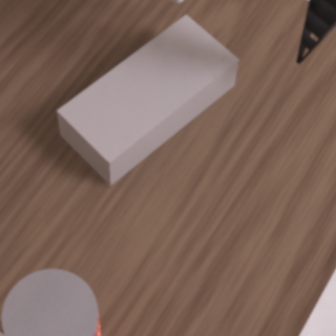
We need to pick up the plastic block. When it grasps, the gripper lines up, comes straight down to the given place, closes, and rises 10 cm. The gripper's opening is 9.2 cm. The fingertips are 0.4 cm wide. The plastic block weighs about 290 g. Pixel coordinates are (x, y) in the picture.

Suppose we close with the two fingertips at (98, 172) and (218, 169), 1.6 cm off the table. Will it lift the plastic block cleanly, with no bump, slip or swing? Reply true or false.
false
